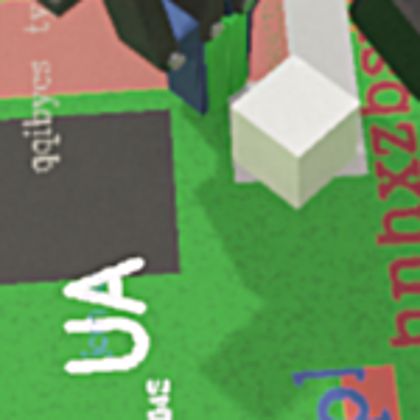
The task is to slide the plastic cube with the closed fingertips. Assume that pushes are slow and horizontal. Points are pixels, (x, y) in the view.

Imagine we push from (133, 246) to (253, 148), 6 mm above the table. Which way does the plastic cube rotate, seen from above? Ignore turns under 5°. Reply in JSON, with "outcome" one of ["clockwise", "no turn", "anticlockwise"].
{"outcome": "clockwise"}

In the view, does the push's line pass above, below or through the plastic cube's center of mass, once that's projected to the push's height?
Above it
